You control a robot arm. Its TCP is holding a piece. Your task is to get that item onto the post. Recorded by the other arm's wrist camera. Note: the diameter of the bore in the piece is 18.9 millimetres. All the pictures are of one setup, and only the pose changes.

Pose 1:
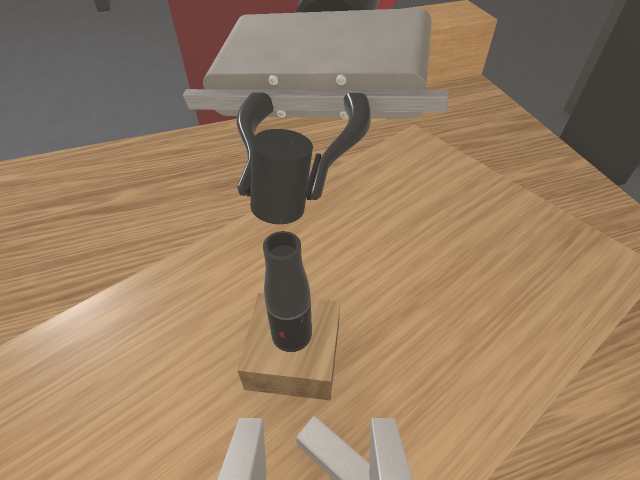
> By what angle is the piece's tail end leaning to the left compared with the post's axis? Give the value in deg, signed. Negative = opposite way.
-9

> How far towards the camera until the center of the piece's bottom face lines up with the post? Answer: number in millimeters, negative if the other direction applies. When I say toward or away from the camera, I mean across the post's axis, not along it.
4.5

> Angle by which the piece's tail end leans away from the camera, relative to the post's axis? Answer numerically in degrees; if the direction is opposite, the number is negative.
5
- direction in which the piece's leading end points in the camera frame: [-0.13, 0.73, 0.67]
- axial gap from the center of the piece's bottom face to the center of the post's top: 19.5 mm

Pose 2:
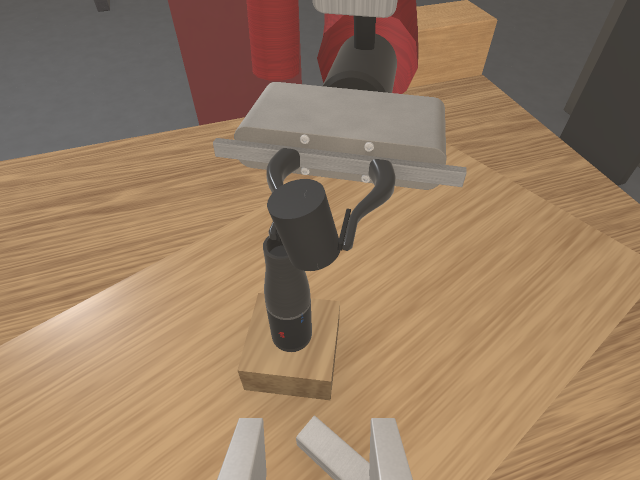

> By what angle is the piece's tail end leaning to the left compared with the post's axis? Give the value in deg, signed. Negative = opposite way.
13

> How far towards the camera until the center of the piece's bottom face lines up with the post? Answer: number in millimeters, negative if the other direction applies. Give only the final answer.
-9.1

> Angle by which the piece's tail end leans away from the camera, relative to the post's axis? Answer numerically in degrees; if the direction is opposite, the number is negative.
4
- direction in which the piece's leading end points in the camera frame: [0.23, 0.68, 0.70]
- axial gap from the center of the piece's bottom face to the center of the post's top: 4.4 mm

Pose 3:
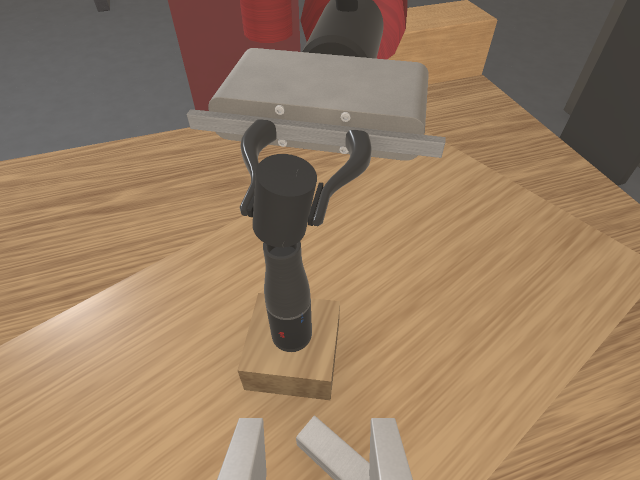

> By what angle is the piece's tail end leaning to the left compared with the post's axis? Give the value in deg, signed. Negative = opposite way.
-9

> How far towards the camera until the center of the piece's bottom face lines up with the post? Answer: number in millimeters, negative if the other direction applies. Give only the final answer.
-0.4

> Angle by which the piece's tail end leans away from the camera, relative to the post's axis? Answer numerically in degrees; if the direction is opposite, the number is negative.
-5
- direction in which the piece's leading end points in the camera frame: [-0.17, 0.61, 0.77]
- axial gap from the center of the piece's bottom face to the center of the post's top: 12.5 mm

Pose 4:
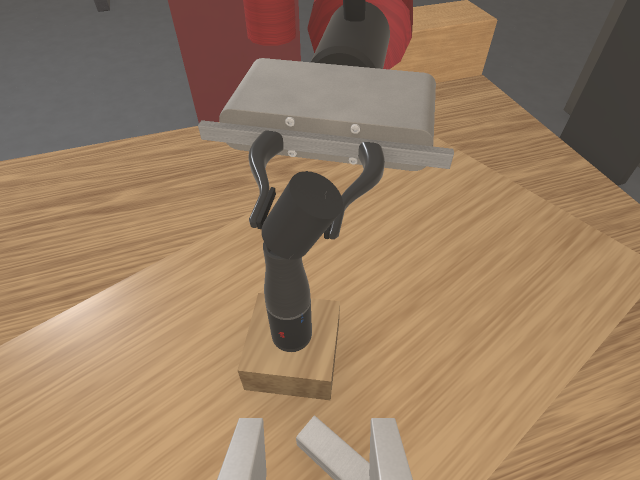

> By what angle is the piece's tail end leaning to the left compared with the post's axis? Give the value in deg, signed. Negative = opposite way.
-26

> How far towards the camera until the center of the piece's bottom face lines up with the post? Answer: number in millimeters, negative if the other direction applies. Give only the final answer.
-2.3

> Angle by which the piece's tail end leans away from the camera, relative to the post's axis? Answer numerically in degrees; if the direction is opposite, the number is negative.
-9
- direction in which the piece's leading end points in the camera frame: [-0.45, 0.53, 0.72]
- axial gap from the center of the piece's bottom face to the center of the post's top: 7.3 mm
